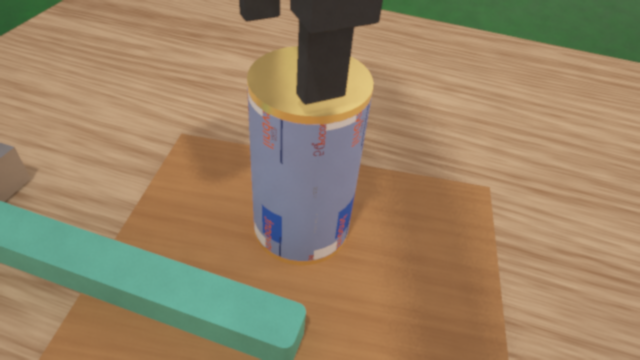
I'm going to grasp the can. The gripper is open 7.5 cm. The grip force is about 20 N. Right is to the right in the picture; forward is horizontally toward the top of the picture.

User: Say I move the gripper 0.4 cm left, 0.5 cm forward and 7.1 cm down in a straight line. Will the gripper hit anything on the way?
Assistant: Yes.
